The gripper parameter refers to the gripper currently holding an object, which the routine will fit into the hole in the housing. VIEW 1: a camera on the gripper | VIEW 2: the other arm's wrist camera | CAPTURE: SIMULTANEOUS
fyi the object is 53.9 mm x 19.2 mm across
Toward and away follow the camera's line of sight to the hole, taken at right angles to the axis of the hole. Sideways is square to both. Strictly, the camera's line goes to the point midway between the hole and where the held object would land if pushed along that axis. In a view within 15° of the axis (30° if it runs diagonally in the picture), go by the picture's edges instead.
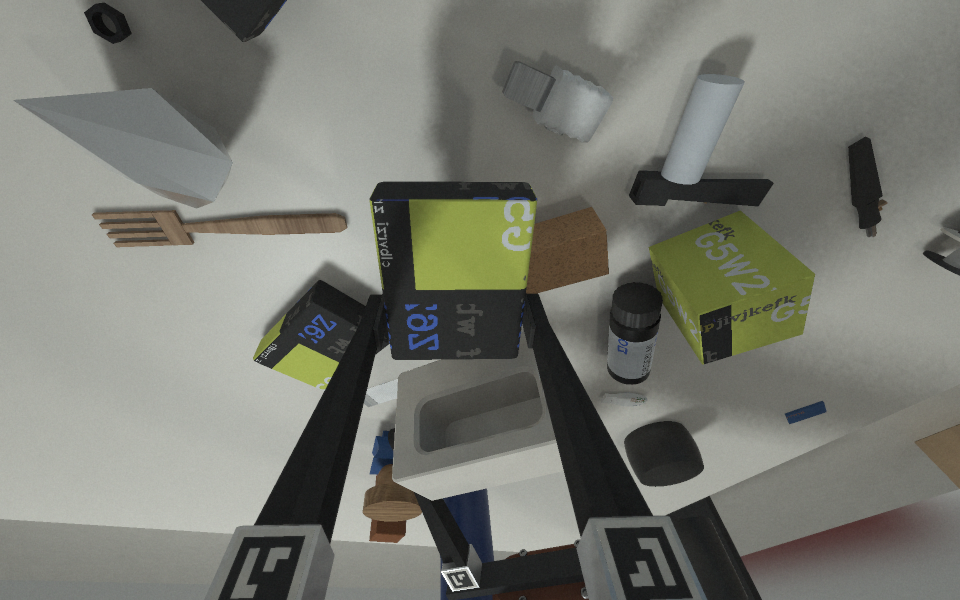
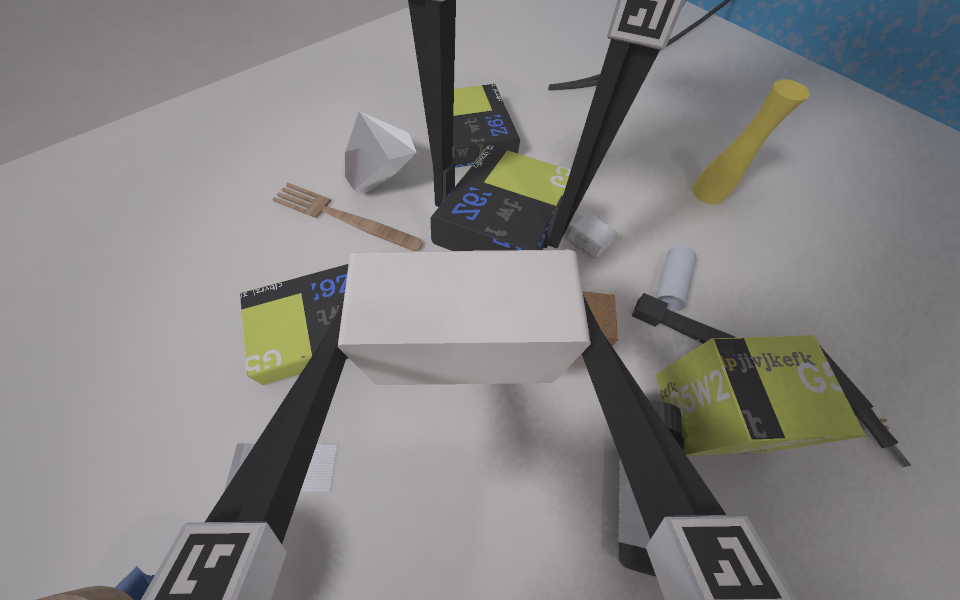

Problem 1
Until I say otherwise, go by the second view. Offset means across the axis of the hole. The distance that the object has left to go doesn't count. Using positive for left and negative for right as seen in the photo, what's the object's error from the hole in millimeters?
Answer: -3.6 mm

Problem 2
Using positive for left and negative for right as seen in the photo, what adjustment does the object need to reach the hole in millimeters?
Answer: +3.6 mm

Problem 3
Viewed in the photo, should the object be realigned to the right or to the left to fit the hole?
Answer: Left

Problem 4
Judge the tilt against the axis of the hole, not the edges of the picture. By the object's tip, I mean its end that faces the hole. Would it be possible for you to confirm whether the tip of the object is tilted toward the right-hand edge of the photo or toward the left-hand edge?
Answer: It is tilted toward the left-hand edge.

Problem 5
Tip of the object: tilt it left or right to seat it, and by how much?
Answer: Right by 25°

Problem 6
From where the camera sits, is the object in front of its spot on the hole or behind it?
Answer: behind

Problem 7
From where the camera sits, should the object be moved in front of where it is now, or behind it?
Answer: in front

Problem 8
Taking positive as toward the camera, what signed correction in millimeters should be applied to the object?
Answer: +18.0 mm

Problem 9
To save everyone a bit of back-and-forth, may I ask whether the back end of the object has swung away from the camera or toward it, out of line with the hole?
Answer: Away

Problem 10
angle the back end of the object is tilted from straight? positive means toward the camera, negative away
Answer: -14°
